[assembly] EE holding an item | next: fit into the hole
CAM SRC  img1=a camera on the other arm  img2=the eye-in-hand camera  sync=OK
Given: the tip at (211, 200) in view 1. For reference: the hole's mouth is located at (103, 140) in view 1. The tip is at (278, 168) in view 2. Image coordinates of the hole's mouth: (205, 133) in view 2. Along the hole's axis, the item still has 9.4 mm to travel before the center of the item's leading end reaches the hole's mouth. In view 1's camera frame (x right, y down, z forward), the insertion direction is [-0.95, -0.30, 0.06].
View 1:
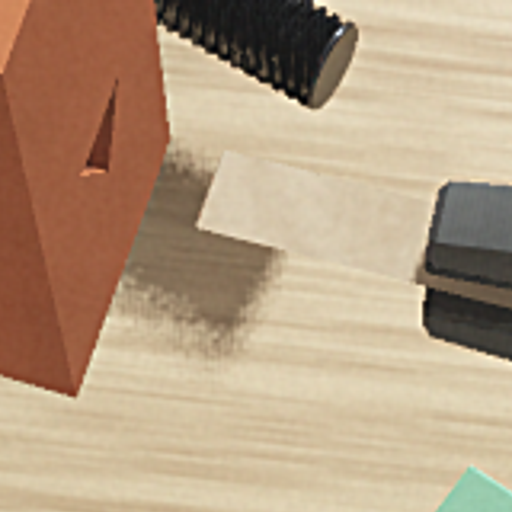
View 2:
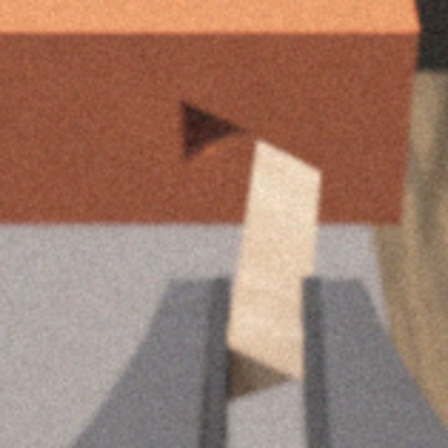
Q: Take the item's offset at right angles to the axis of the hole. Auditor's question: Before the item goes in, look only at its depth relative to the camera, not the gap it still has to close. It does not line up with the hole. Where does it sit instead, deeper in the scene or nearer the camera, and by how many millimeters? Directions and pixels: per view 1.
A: Deeper in the scene, 9 mm

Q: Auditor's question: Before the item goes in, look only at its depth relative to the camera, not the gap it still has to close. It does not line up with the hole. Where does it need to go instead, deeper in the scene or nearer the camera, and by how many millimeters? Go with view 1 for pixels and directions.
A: Nearer the camera, 9 mm

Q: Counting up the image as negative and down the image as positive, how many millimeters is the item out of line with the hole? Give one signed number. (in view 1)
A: +2 mm

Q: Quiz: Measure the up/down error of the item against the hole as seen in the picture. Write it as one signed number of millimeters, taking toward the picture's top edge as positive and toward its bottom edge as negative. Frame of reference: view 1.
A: -2 mm

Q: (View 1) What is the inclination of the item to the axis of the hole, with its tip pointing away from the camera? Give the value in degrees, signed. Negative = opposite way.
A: 5

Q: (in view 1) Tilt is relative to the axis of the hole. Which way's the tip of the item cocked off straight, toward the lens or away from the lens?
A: Away
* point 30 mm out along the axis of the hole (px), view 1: (418, 233)
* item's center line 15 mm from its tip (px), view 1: (363, 239)
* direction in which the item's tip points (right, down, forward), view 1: [-0.95, -0.28, 0.15]
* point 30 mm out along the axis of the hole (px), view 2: (193, 304)
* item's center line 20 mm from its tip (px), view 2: (264, 288)
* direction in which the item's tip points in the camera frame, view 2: [0.09, -0.58, 0.81]
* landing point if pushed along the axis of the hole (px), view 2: (278, 121)
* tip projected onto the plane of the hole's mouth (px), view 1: (116, 172)

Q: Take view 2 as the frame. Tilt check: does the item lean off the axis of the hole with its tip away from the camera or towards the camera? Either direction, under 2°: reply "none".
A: none

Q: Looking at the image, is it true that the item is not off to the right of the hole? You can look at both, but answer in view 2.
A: No

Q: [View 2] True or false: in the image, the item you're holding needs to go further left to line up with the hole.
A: True
